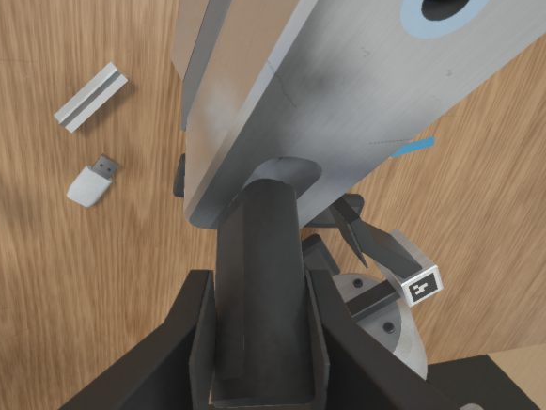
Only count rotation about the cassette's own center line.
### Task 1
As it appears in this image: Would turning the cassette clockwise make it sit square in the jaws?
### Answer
No
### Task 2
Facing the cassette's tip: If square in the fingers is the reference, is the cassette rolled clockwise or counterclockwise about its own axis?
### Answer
Counterclockwise
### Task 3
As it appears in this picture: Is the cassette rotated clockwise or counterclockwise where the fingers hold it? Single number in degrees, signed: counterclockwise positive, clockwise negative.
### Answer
-26
